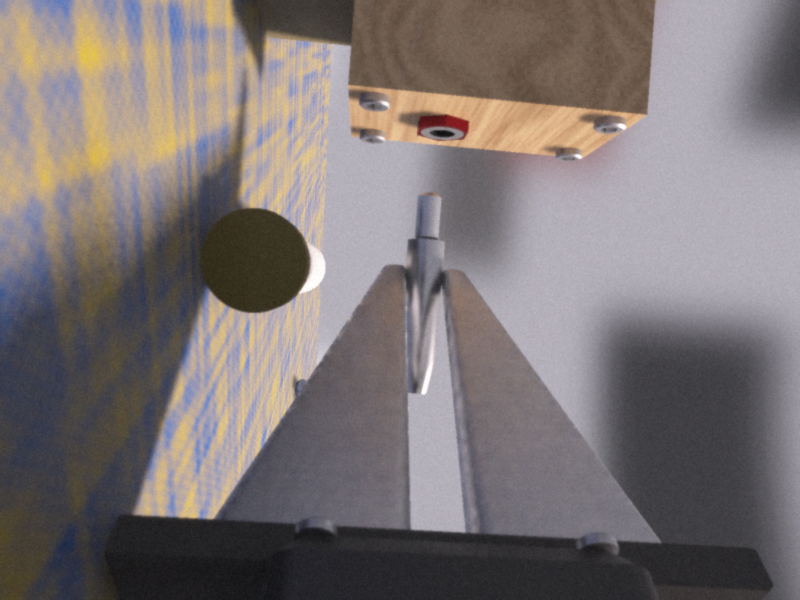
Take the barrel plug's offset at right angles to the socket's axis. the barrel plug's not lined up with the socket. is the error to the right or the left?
to the left
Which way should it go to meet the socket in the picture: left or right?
Right
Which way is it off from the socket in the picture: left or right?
Left
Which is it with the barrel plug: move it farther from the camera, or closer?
Move it closer to the camera, 1.6 mm.
